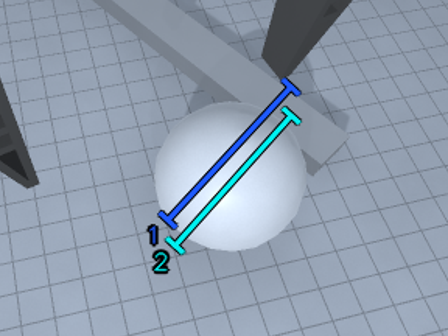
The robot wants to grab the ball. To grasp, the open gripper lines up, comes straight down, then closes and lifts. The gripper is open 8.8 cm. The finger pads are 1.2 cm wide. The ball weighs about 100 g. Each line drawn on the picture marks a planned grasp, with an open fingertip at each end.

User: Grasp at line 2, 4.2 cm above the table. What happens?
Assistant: It's held firmly, and lifts cleanly.
